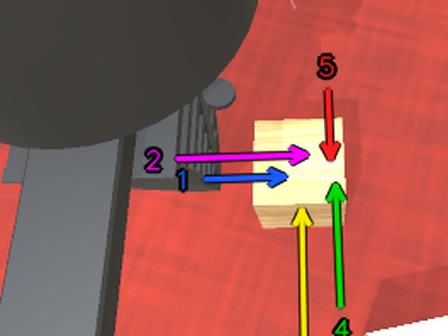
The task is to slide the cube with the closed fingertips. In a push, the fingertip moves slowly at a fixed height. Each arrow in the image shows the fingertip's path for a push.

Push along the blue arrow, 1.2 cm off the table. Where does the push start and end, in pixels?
From (205, 179) to (284, 176)

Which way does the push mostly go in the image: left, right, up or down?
right

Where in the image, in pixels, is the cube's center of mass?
(300, 175)

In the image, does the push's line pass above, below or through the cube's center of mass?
Through it

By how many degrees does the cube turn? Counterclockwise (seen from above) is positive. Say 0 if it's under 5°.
0
